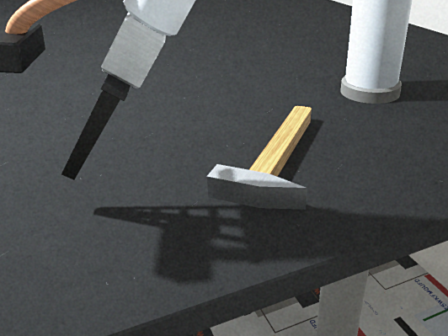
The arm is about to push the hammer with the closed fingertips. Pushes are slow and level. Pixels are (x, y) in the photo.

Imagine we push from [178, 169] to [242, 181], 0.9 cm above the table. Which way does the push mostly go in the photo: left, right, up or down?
right

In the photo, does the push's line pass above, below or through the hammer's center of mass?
Through it

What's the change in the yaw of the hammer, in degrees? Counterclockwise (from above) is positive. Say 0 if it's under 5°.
0
